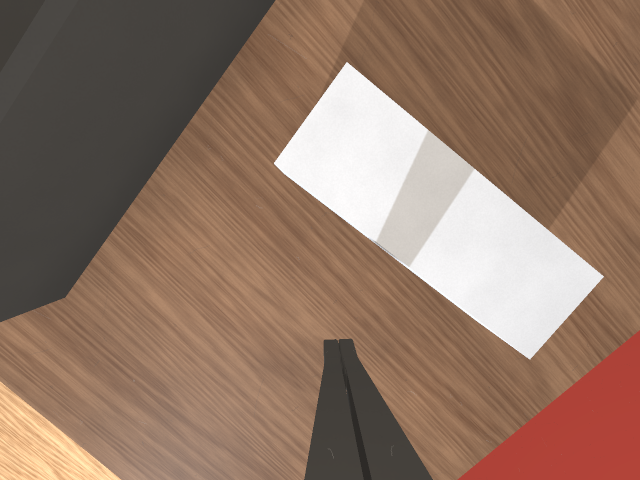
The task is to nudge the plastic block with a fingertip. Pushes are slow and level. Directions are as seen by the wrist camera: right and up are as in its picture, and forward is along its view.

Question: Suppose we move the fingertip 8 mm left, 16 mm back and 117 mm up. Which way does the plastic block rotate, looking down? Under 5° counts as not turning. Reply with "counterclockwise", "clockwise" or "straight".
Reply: clockwise
